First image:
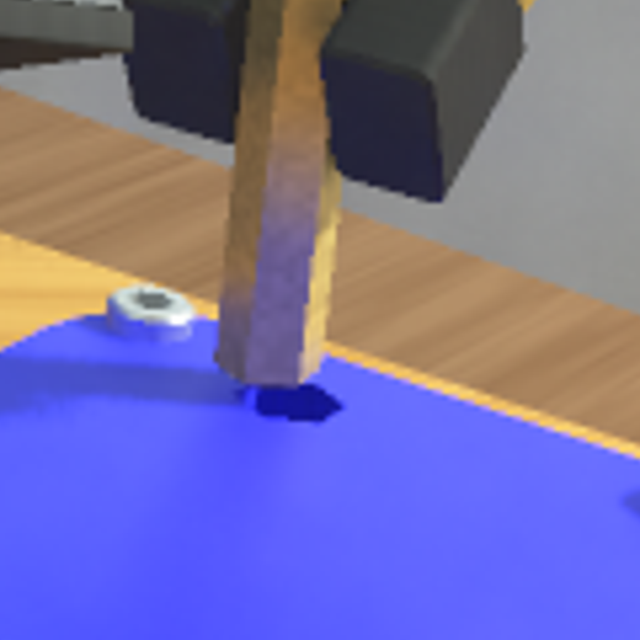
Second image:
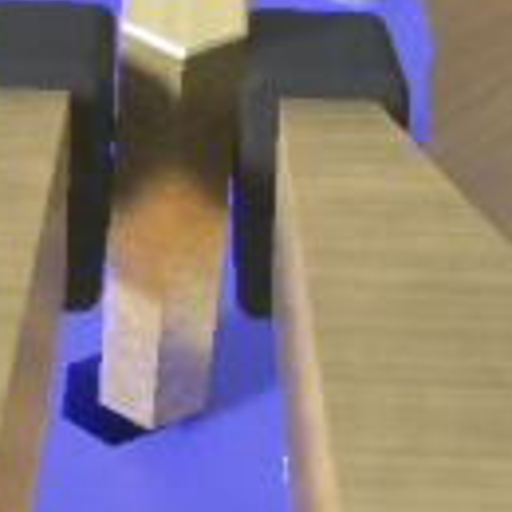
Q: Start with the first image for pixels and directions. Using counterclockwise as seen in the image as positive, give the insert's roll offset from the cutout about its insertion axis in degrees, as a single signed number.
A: 3

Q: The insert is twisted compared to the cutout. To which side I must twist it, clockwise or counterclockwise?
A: Clockwise

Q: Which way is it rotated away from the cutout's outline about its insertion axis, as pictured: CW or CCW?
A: CCW

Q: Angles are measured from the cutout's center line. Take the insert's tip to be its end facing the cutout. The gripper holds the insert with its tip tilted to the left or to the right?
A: The tip is tilted to the right.

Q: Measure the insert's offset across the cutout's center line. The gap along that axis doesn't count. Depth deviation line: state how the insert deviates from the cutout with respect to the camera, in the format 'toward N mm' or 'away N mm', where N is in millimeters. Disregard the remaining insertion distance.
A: away 1.0 mm

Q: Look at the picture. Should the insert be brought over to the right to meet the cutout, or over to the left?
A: right
